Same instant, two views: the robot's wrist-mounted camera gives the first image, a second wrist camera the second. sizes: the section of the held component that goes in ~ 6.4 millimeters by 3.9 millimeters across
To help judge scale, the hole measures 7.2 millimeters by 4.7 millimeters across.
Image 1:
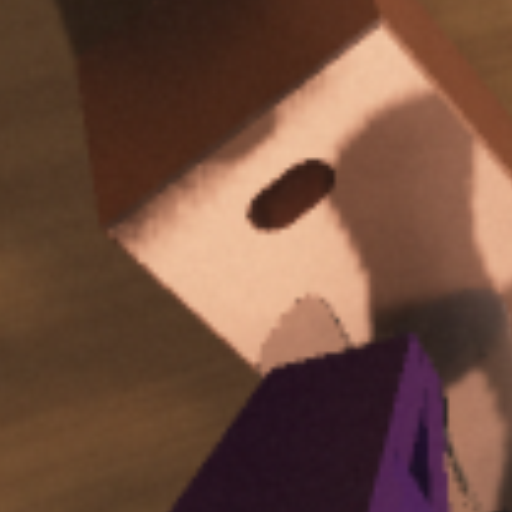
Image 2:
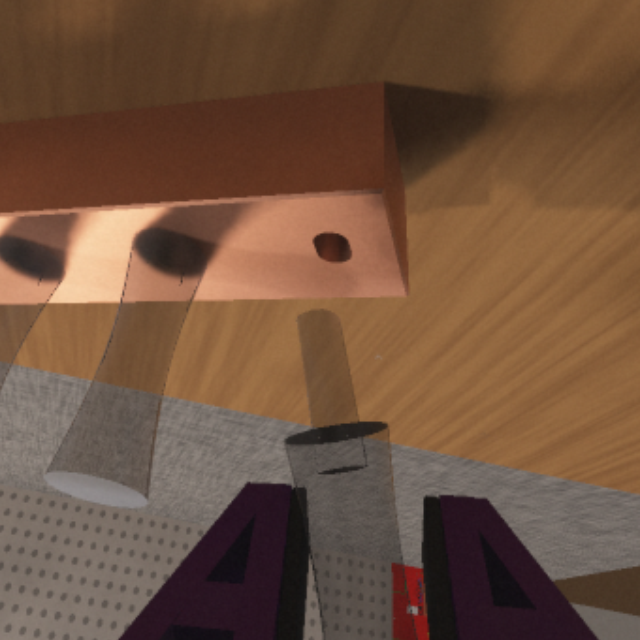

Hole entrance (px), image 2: (332, 248)
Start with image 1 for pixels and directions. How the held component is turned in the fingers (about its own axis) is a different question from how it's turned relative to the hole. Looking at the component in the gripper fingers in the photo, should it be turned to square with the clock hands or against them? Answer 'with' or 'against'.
with
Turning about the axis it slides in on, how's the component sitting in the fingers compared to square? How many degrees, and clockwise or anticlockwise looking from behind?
22 degrees anticlockwise
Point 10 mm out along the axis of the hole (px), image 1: (324, 302)
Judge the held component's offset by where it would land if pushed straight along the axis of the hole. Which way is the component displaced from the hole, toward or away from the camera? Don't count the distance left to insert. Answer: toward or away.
away
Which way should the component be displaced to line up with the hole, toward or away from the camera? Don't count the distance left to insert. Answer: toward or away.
toward
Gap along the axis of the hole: 11 mm
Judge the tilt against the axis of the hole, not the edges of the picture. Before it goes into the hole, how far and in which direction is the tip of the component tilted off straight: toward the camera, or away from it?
15° away from the camera
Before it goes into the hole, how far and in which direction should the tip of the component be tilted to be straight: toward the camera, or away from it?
15° toward the camera
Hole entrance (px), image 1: (291, 195)
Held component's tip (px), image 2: (318, 317)
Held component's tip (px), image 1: (294, 339)
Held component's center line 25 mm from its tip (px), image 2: (368, 622)
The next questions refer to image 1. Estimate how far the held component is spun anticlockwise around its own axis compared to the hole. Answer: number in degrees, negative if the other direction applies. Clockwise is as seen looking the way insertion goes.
14
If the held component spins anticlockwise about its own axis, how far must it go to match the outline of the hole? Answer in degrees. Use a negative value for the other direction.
-14
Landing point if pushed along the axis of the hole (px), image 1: (262, 223)
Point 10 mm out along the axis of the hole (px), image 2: (327, 324)
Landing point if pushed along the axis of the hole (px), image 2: (325, 235)
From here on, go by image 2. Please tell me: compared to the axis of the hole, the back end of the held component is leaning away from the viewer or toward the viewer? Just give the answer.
Away
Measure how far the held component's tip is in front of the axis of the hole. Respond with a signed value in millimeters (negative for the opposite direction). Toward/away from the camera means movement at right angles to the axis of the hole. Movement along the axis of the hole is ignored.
3
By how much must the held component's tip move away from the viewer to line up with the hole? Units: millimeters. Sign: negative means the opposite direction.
3
